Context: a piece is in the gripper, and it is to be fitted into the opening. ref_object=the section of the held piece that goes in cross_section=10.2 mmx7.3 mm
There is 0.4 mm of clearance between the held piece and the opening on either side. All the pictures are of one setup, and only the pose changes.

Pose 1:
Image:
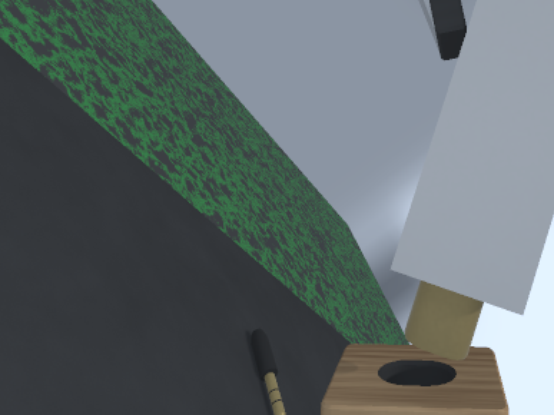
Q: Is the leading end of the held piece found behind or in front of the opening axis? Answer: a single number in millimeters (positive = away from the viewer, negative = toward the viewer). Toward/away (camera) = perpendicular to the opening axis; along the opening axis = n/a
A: -2
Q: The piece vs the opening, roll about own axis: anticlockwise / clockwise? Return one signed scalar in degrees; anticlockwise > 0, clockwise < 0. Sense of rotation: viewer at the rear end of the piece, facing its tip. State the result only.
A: -2
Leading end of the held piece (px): (434, 345)
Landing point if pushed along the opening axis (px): (434, 377)

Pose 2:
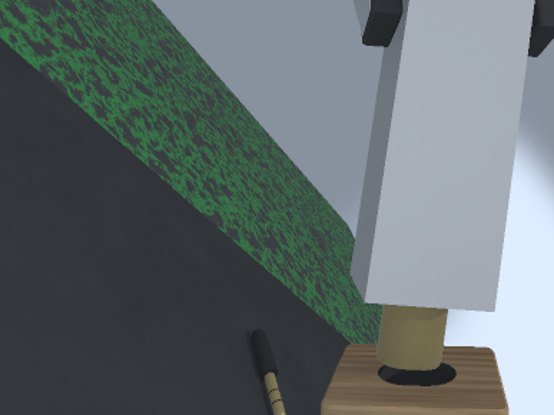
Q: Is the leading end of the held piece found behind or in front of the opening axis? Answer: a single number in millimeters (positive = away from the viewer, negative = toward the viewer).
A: 0
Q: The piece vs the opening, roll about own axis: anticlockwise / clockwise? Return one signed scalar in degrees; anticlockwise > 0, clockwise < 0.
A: 17
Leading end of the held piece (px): (408, 360)
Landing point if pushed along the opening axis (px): (408, 373)

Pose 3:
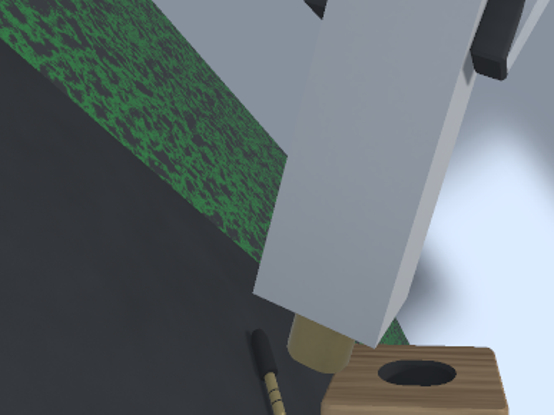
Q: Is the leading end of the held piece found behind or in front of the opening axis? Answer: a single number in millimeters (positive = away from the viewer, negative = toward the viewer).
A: 2
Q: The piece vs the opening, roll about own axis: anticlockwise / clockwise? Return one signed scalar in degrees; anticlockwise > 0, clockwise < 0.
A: -12
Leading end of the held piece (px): (317, 354)
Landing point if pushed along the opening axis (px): (317, 368)

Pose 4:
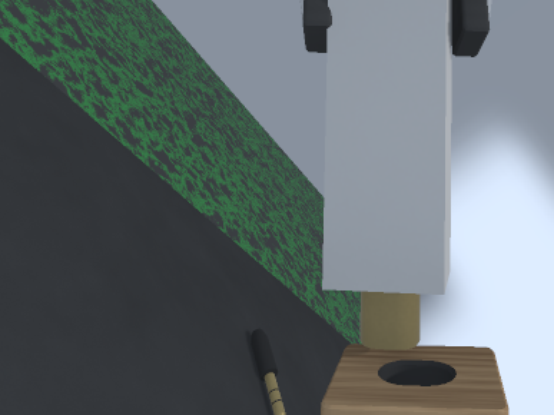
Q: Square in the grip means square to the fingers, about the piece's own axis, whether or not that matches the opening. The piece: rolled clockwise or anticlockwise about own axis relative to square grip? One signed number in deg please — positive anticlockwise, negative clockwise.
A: -14
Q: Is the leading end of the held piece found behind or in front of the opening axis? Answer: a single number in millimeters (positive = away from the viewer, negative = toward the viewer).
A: 8
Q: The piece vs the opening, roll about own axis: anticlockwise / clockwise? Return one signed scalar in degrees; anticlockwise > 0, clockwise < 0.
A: -5
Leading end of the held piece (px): (389, 341)
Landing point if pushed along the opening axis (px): (389, 351)

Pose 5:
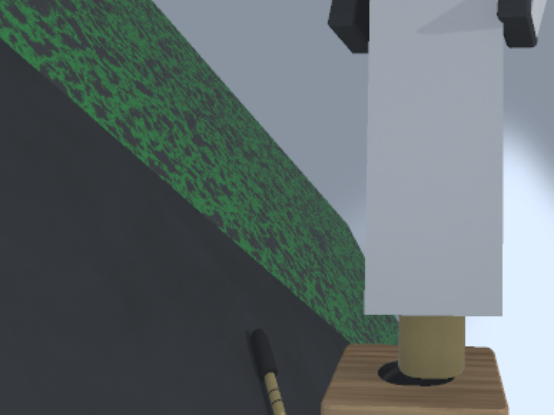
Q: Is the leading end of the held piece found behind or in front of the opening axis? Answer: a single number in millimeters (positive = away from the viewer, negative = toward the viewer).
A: -1
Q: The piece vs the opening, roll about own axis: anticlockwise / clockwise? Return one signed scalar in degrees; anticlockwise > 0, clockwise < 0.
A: 2
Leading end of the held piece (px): (431, 368)
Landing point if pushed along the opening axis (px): (431, 375)

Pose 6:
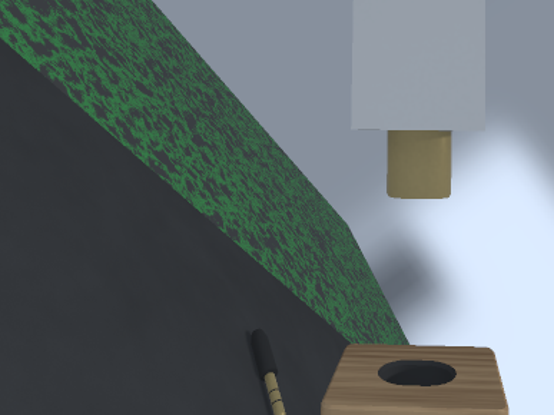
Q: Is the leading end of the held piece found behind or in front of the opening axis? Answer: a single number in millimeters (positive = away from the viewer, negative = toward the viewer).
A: 0
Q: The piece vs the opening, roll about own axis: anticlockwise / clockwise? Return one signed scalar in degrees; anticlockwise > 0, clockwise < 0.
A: 0
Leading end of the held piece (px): (418, 196)
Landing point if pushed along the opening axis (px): (417, 372)
